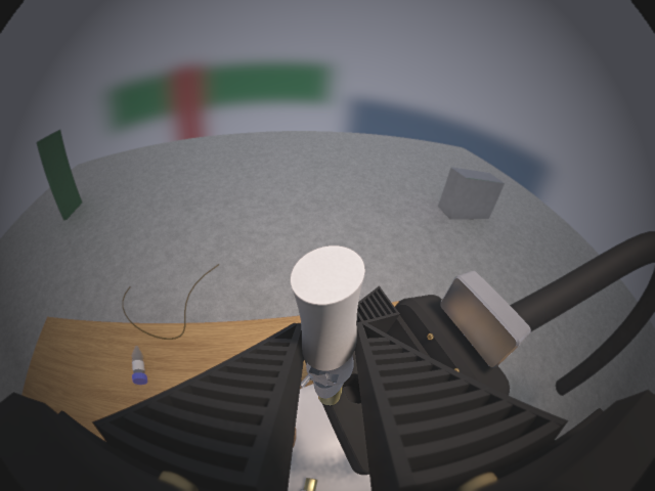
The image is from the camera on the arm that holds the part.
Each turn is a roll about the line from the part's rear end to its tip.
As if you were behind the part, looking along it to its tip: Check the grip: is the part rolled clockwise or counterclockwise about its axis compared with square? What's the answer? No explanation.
clockwise
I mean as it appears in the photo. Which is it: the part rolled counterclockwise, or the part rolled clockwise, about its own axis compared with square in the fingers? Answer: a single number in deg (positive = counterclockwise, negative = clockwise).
-17
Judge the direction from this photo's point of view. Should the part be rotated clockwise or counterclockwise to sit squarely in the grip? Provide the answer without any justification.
counterclockwise
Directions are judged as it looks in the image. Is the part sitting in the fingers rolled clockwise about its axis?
yes
